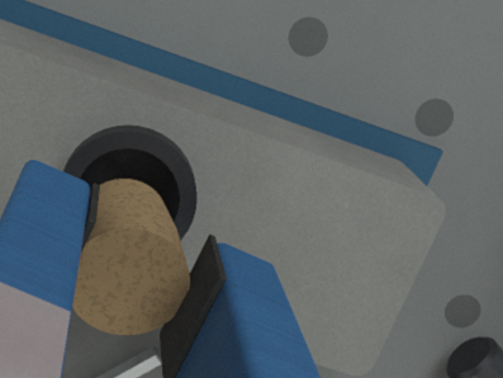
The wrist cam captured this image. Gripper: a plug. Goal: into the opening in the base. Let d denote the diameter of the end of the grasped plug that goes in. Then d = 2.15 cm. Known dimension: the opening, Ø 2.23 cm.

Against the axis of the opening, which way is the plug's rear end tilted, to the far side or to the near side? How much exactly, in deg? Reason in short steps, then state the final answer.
If it were straight, the plug would be seen about 18° from end-on
It's seen about 28° from end-on
Its rear end leans 28 - 18 = 10° to the far side, so its leading end points to the near side
Answer: Far side, 10 degrees

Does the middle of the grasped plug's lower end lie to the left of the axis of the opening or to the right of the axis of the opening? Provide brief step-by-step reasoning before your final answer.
Leading end at (123, 218), opening at (127, 199)
Gap along the axis ≈ 8.1 mm
Pushed straight in, it lands at (123, 206)
Its miss has a component of 3.7 px left
Scale that way ≈ 4.67 px/mm
Offset = 3.7 / 4.67 = 0.8 mm
Answer: Left

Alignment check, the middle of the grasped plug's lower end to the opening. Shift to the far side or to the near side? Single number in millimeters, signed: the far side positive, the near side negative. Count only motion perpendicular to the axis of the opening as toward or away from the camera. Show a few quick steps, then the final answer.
Leading end at (123, 218), opening at (127, 199)
Gap along the axis ≈ 8.1 mm
Pushed straight in, it lands at (123, 206)
Its miss has a component of 7.5 px to the far side
Scale that way ≈ 4.46 px/mm
Offset = 7.5 / 4.46 = 1.7 mm
Answer: -1.7

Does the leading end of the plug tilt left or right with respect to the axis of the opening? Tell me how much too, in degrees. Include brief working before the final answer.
Leading end at (123, 218)
20 mm back along its center line: (126, 268)
If it were straight, that would be at (121, 251)
The difference has a component of 6.2 px right
At about 5.36 px/mm, that's 6.2 / 5.36 = 1.2 mm
Its rear end leans asin(1.2 / 20) = 3° that way, so its leading end points left
Answer: Left, 3 degrees
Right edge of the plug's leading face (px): (166, 219)
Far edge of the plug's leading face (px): (121, 255)
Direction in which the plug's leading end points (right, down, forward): [-0.04, -0.46, 0.89]
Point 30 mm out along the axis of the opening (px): (125, 247)
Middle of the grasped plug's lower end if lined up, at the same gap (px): (127, 210)
